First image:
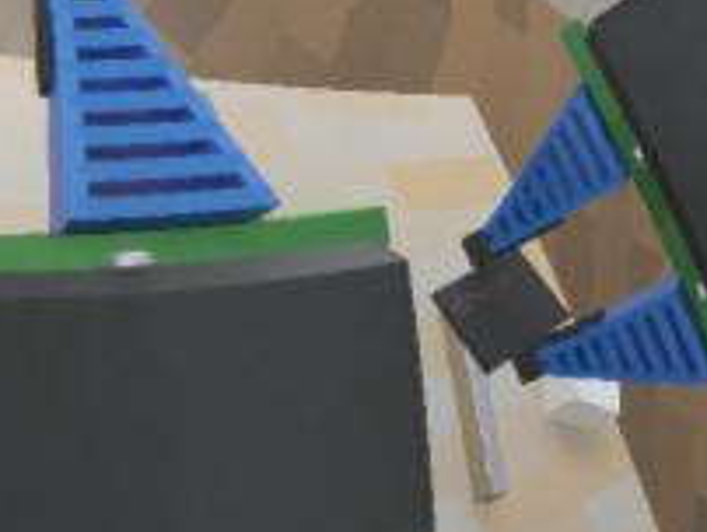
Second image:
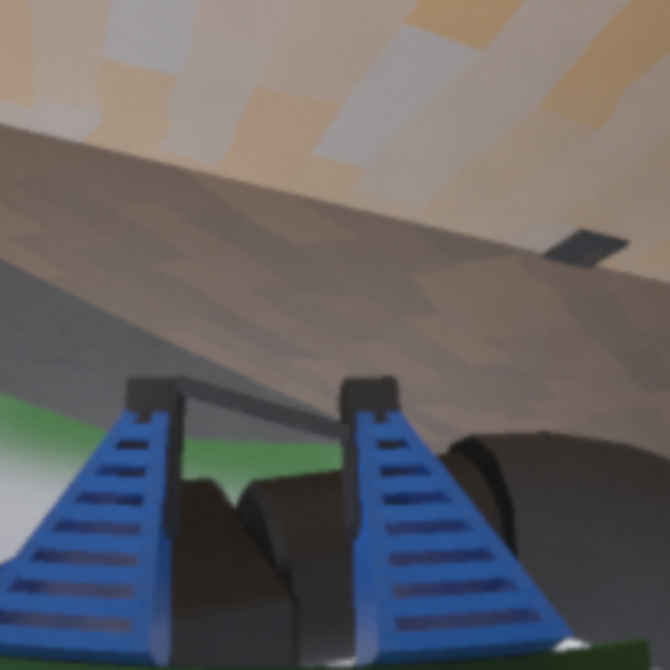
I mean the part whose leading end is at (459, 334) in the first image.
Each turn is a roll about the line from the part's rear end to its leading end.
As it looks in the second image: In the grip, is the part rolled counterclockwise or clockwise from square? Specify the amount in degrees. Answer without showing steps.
16° clockwise
